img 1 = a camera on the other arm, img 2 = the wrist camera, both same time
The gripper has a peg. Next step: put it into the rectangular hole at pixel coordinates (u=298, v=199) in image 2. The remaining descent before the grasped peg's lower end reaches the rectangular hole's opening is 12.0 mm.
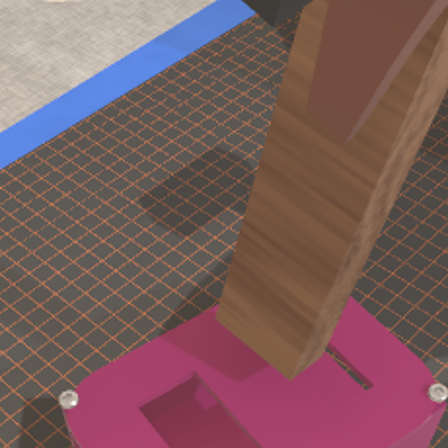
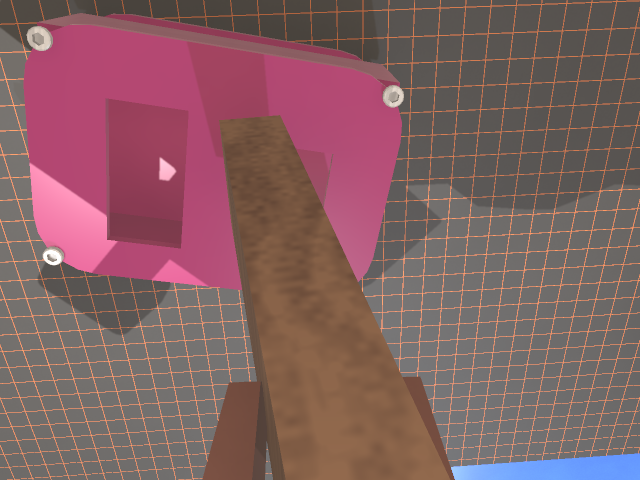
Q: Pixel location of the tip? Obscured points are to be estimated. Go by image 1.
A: (267, 339)
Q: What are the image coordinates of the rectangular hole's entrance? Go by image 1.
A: (322, 365)
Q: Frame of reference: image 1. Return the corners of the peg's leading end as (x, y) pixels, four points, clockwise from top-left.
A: (219, 321), (247, 303), (315, 358), (288, 379)
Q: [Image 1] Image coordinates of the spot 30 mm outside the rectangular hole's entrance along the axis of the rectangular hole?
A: (334, 303)
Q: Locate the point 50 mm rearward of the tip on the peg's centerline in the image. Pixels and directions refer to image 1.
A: (313, 216)
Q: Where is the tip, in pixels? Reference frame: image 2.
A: (254, 170)
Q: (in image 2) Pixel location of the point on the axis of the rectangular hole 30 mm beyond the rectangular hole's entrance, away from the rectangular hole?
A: (300, 241)
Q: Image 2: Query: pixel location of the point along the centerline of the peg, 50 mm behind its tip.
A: (281, 270)
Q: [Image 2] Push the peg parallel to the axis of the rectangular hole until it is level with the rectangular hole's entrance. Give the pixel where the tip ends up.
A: (256, 157)
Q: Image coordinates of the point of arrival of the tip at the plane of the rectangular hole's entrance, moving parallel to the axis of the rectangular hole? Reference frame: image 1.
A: (265, 363)
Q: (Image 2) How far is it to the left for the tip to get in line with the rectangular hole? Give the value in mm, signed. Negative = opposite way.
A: -13.8
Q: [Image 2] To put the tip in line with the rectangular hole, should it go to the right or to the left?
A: Right
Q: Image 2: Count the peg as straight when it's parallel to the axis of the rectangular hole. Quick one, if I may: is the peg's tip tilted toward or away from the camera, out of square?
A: Toward
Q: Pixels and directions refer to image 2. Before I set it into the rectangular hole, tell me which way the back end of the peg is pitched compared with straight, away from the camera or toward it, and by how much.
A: Away from the camera by 5°
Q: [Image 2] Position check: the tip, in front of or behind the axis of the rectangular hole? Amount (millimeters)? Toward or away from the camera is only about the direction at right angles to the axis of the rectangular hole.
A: In front, 12.8 mm
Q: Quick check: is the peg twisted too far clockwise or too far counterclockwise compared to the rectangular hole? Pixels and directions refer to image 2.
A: counterclockwise
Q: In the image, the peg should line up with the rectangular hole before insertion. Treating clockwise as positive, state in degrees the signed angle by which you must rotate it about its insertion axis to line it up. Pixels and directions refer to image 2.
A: +11°
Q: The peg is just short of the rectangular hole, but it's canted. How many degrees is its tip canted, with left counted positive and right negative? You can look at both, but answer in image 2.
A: +10°
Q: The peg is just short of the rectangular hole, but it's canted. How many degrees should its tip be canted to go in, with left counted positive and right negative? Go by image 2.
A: -10°
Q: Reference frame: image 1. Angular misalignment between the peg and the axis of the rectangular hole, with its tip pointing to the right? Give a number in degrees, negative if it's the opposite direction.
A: -10
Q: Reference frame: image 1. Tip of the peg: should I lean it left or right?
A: Right.
